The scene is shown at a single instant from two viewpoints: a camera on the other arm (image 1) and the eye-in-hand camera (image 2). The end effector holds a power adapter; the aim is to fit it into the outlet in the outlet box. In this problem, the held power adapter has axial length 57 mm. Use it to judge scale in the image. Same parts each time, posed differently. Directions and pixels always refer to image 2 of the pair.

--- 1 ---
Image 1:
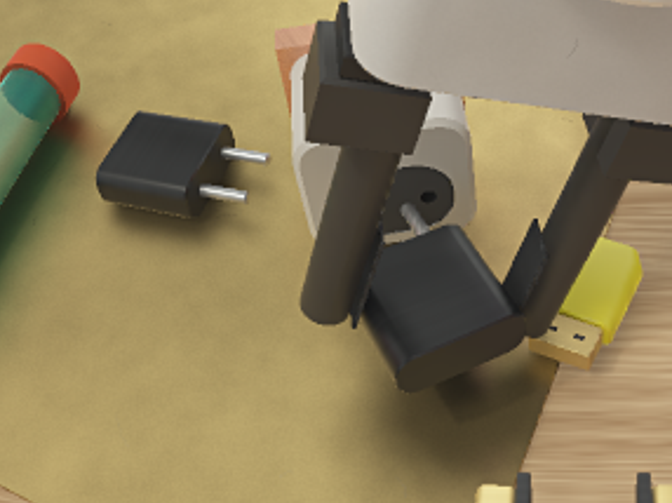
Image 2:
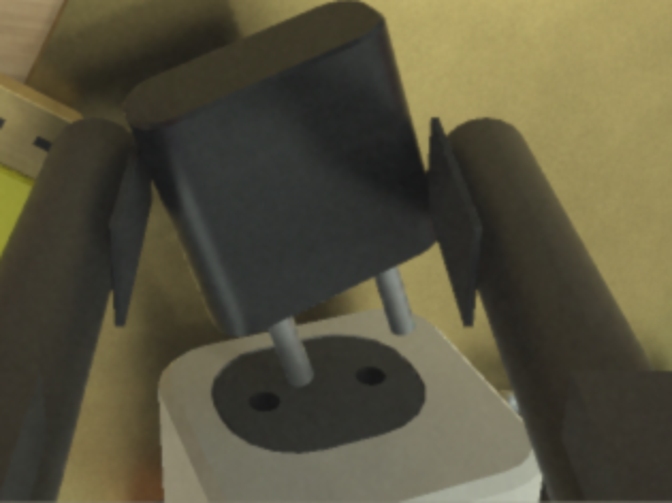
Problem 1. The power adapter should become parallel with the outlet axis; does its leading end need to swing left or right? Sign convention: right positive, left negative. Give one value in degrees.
-16

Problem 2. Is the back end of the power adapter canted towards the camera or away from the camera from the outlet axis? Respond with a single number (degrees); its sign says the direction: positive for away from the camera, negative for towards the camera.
-8

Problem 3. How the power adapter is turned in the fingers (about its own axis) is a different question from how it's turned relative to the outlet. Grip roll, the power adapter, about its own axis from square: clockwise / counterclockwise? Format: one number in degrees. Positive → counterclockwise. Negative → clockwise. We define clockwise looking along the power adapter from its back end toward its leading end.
20

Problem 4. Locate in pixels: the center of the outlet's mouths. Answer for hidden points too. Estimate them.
(318, 388)

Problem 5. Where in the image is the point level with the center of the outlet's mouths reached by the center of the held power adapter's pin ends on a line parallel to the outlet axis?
(352, 375)

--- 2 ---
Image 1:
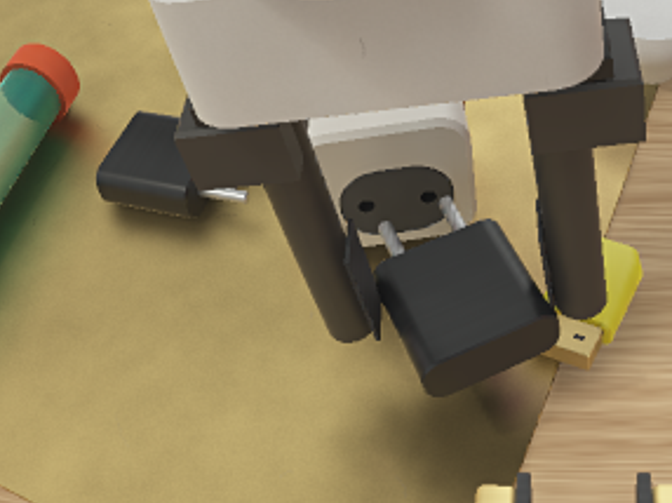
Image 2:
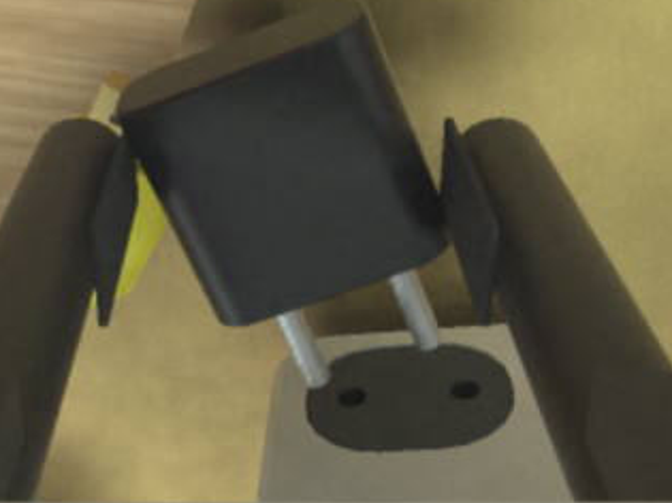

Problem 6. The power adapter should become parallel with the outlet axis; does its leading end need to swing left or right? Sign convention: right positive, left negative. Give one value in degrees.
-14

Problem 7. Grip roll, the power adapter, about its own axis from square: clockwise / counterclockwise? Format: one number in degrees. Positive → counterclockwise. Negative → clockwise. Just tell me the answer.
0

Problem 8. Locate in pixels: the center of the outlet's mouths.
(407, 393)

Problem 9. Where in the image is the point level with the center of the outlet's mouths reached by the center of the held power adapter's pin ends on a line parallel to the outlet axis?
(381, 414)

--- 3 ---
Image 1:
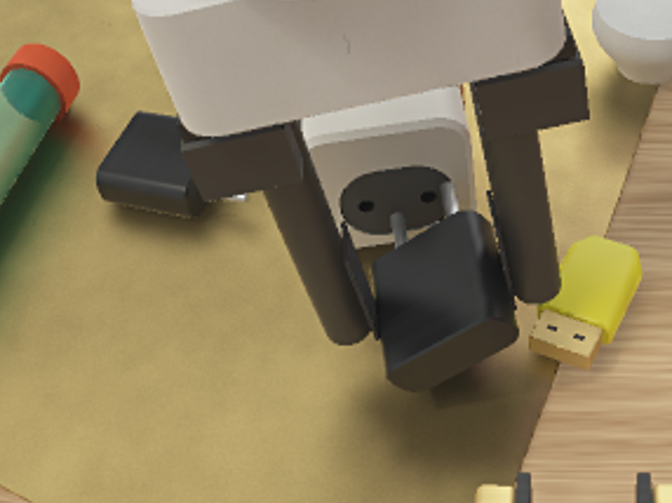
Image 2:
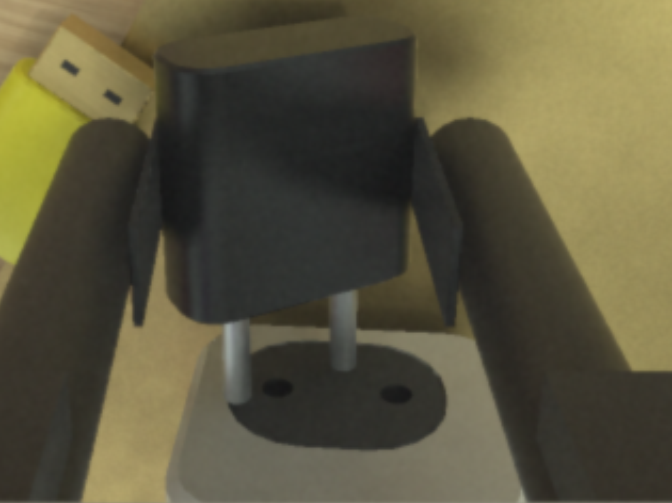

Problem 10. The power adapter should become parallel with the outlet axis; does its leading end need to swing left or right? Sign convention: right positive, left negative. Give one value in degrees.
-1

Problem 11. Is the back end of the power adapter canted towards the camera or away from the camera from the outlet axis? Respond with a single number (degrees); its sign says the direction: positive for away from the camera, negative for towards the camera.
2

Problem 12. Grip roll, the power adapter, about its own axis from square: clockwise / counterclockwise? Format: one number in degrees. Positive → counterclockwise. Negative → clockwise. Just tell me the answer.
26

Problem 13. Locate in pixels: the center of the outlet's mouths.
(336, 390)

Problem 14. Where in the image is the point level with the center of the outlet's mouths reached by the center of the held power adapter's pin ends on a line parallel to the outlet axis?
(291, 388)
